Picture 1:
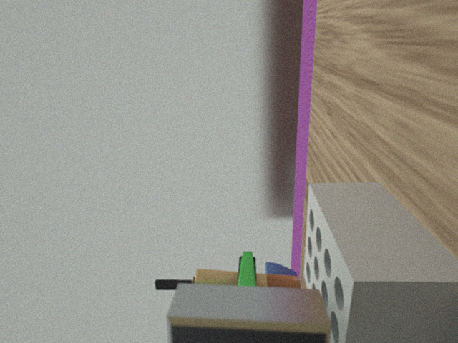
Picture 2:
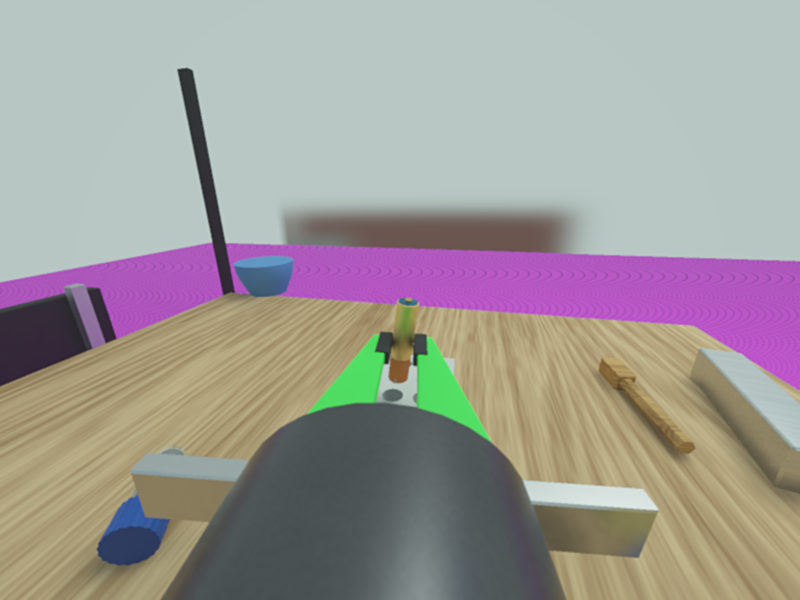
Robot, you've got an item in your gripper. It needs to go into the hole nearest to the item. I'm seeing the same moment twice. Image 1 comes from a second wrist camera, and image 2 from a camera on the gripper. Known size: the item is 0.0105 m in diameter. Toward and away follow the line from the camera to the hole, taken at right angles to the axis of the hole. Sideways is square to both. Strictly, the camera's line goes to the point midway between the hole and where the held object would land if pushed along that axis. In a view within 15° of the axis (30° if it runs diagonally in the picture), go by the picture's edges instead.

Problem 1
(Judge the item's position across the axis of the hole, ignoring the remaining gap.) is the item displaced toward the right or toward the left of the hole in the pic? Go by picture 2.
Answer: toward the right

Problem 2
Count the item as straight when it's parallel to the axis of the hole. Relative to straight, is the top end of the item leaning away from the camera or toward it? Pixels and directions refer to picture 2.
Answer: It leans 5 degrees toward the camera.

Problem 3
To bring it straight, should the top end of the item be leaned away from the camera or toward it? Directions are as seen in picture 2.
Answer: Lean it 5 degrees away from the camera.

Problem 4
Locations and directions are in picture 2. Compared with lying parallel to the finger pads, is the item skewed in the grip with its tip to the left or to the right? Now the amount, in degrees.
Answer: 5 degrees left
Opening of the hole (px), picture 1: (324, 294)
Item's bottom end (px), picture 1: (297, 289)
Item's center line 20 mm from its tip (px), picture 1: (251, 285)
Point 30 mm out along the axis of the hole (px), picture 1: (254, 293)
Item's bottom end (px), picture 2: (398, 377)
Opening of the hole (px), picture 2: (392, 395)
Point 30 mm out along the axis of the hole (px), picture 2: (391, 345)
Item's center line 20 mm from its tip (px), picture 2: (402, 345)
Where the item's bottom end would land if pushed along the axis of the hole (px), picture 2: (398, 396)
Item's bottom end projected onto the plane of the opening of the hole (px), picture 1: (325, 289)

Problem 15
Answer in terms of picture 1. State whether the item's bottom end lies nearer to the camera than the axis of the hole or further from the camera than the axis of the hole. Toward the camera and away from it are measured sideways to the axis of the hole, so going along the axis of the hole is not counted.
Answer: Nearer

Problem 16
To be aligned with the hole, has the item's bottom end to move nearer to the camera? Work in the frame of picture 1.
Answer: No
